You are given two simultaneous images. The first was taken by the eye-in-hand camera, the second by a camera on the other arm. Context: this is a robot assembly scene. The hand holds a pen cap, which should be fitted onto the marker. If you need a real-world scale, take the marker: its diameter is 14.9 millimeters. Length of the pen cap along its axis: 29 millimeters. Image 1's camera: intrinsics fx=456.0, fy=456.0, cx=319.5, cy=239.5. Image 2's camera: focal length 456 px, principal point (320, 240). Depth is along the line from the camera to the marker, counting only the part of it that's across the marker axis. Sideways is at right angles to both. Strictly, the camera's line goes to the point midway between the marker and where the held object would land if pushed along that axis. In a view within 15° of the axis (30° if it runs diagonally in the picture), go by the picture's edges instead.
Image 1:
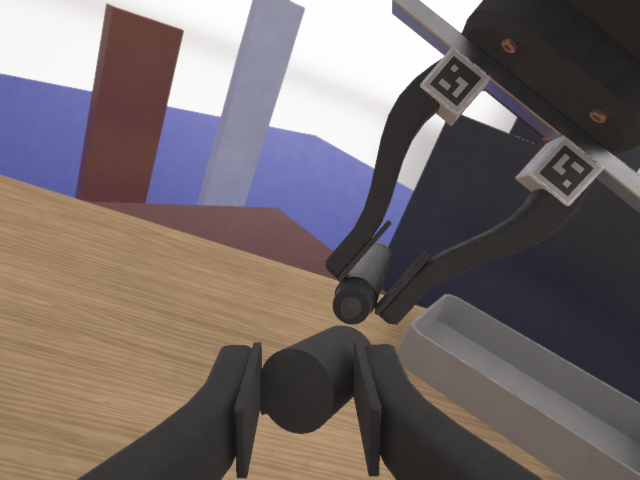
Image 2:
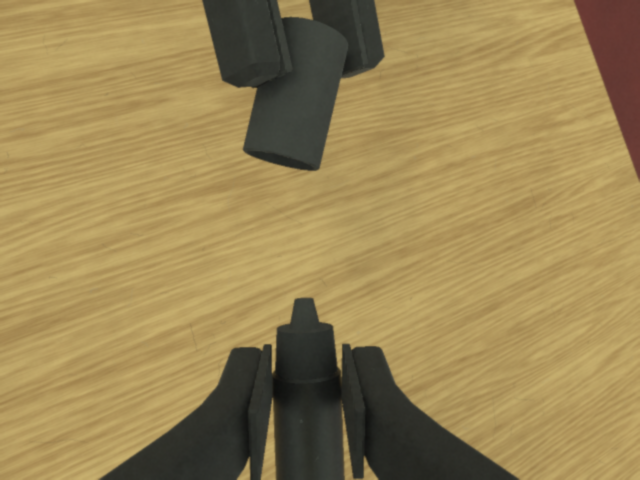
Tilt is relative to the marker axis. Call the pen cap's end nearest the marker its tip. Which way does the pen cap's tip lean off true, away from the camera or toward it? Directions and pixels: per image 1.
Away
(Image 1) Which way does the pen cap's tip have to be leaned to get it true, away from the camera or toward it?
Toward
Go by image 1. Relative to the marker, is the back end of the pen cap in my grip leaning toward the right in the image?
No
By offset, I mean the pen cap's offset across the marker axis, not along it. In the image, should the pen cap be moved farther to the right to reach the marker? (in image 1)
No
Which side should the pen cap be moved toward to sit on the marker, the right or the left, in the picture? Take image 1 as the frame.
left
